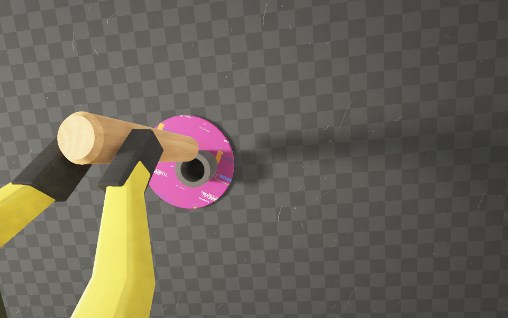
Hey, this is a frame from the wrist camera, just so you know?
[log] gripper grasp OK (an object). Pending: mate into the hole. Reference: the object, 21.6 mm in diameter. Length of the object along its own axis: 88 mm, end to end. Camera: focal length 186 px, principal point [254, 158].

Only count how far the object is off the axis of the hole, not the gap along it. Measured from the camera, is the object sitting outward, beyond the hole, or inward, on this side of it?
Inward
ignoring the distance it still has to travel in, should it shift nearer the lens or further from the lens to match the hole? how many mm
further from the lens, 6.1 mm
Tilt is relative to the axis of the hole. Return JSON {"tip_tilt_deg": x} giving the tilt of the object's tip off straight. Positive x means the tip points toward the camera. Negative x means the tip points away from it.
{"tip_tilt_deg": 3}
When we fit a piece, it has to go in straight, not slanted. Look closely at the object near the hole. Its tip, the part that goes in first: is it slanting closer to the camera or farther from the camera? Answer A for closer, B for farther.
A
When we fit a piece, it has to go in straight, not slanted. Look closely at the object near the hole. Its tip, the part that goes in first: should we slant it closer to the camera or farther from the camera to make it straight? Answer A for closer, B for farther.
B
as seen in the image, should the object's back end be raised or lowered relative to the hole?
it should be lowered.
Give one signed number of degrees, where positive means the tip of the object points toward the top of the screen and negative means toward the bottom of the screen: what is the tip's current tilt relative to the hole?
-8
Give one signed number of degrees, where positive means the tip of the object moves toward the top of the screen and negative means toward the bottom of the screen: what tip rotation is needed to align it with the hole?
8
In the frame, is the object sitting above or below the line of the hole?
Above
